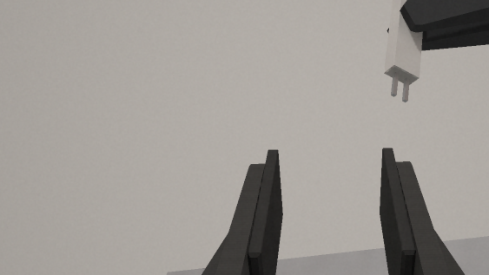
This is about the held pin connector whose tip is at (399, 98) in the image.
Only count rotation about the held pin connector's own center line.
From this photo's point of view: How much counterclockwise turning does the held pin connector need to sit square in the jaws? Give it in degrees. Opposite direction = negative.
13
